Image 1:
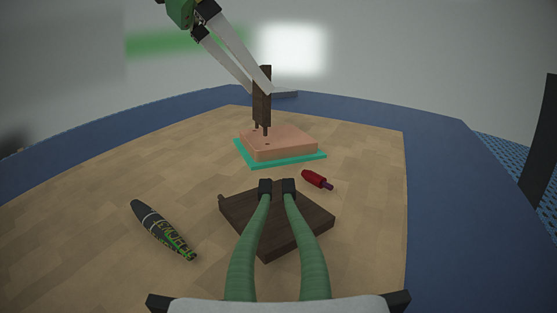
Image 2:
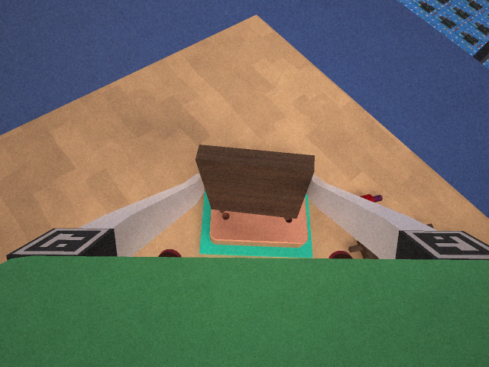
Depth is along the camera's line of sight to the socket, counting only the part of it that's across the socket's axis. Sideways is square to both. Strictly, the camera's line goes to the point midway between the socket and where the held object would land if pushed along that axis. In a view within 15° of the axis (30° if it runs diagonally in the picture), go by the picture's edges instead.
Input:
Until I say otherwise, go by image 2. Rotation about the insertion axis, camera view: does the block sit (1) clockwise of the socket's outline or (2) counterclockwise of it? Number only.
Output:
1
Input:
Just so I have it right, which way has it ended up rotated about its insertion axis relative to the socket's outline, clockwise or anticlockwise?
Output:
Clockwise
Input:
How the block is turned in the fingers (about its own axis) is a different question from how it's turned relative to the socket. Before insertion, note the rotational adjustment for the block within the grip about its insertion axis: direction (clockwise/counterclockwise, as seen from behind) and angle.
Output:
Counterclockwise, 6°
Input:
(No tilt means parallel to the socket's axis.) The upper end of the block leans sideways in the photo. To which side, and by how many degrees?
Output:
Left, 8°
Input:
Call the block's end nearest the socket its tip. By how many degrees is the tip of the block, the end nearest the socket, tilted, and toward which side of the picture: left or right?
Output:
8° to the right
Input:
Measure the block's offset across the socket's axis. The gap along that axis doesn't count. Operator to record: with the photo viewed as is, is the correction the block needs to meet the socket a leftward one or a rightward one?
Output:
Rightward
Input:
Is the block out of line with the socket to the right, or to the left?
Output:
left
